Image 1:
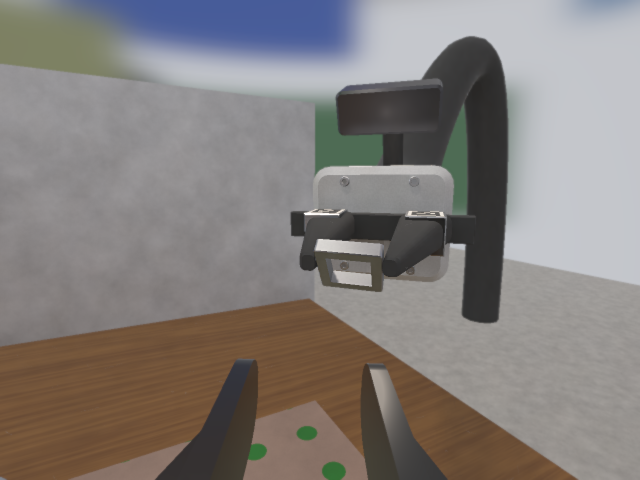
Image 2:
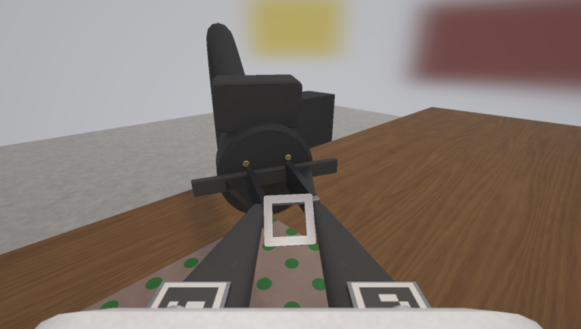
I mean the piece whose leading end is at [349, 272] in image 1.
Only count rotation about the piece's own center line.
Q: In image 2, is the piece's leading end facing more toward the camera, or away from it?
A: away
